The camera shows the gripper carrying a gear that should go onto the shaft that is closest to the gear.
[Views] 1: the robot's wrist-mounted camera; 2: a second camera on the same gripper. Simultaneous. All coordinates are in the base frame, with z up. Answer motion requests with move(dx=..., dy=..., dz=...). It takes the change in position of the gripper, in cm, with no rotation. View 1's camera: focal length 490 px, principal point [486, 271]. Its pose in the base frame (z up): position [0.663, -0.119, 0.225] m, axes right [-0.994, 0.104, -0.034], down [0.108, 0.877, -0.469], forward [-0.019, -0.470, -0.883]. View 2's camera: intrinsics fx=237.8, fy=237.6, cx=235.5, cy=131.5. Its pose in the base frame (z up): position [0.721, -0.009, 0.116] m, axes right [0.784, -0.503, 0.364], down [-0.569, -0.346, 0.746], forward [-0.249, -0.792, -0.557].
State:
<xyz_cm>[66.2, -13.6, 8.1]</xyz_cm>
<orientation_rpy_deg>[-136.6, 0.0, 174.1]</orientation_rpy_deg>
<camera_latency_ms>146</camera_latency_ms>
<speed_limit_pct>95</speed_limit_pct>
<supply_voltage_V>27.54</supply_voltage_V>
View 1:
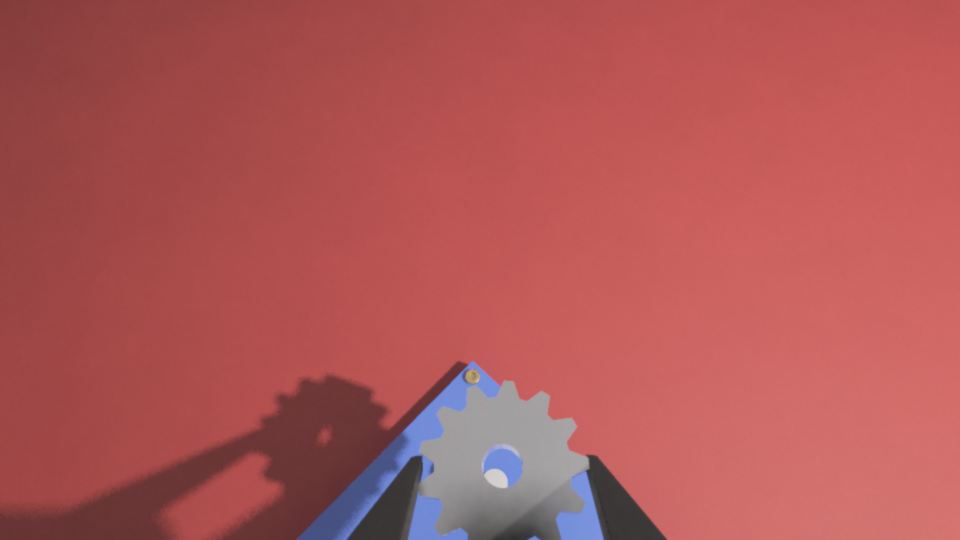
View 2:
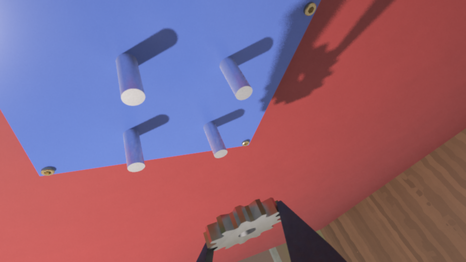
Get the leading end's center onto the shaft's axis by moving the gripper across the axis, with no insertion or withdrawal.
move(dx=0.3, dy=0.0, dz=0.0)

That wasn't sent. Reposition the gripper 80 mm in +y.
move(dx=0.0, dy=8.0, dz=0.0)
